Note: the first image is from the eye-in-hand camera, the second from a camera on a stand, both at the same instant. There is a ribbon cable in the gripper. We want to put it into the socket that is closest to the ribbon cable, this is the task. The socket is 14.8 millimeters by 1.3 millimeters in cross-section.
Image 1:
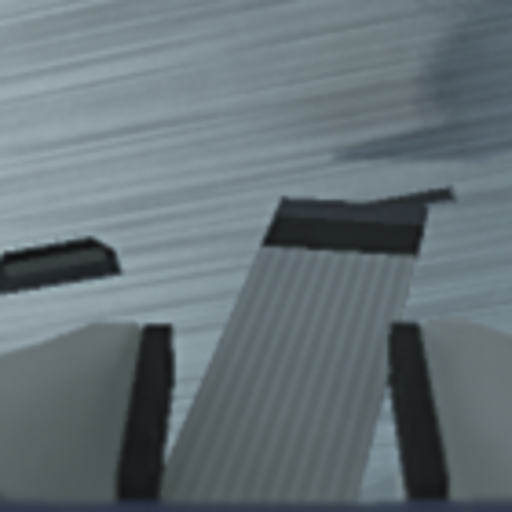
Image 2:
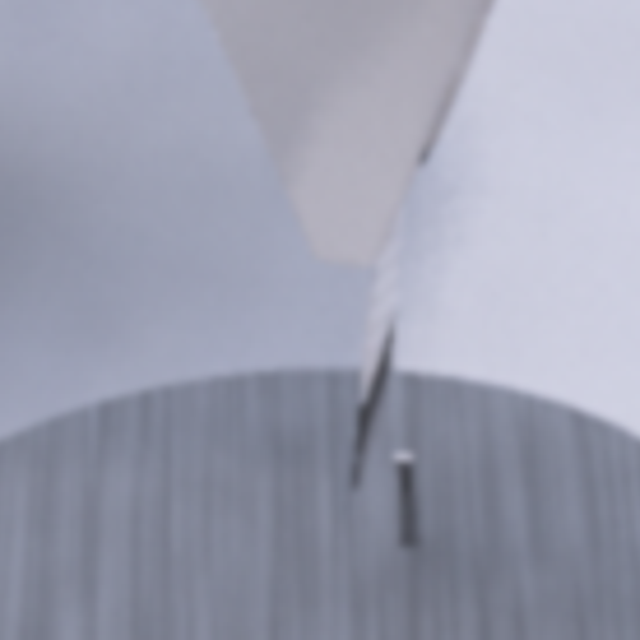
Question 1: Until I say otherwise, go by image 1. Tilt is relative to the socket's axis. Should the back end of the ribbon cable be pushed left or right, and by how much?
Right, 1.9°
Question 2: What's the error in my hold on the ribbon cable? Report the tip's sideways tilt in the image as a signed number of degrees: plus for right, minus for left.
1.9°
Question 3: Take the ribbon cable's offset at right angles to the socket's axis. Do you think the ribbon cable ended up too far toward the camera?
Yes
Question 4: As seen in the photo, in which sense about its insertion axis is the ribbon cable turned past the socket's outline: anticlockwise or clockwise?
clockwise
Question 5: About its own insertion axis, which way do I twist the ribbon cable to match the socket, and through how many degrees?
Counterclockwise, through 13.0 degrees.
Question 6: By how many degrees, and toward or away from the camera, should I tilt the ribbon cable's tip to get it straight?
8.3 degrees, away from the camera.
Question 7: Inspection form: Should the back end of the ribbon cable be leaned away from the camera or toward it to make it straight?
The back end should be leaned 8.3° toward the camera.
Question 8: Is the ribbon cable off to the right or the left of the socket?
It's off to the left.
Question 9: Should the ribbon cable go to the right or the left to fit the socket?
It should go to the right.
